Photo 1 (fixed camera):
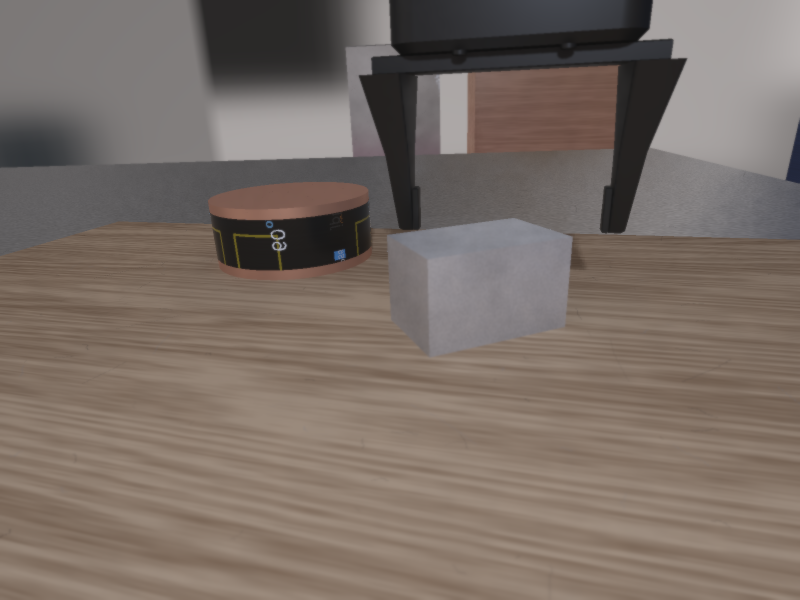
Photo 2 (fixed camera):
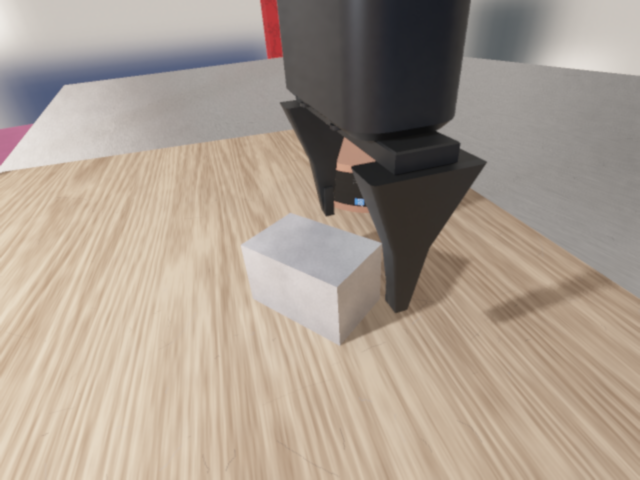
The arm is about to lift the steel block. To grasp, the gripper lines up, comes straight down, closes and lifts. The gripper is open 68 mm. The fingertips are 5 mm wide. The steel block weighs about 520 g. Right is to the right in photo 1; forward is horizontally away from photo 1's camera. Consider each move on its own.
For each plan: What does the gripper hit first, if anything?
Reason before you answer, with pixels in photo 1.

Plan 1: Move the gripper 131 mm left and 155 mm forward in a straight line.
Path of the gripper's tip: [506, 230] to [265, 183]
Height above the table: 32 mm to 32 mm
After 54 mm, a finger hits the can at [329, 203].
Answer: The can

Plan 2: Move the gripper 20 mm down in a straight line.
Path of the gripper's tip: [506, 230] to [505, 278]
Height above the table: 32 mm to 12 mm
Nothing is in the way.
Answer: Nothing
